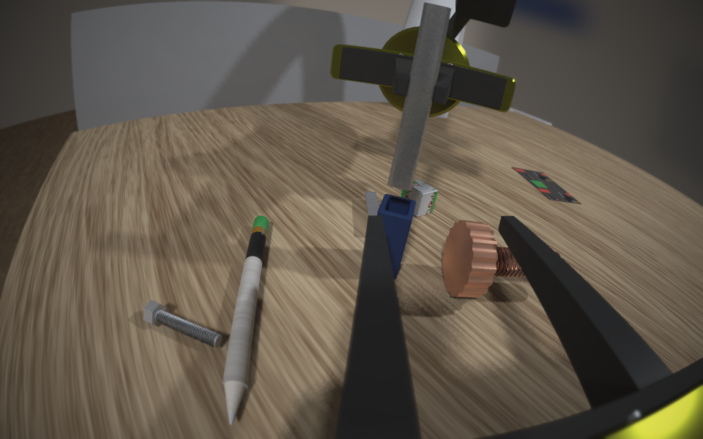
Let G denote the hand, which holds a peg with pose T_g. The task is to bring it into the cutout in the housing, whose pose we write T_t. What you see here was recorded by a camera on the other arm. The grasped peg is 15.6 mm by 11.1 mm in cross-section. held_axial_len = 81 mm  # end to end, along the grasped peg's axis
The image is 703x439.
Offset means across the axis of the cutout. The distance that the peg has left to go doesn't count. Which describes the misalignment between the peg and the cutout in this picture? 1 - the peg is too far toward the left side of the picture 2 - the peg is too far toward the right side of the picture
1

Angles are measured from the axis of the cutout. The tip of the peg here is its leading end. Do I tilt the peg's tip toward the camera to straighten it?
No.

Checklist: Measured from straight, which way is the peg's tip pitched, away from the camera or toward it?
The tip is pitched 2° toward the camera.
